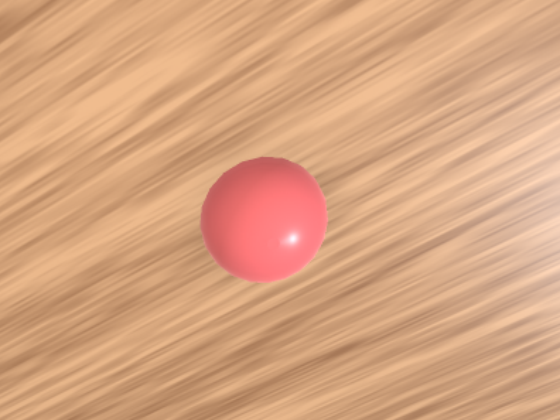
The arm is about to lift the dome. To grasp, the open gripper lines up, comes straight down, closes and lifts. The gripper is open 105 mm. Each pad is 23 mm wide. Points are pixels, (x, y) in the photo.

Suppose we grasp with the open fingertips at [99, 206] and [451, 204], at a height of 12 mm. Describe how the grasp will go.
It slips out of the fingers as they lift.
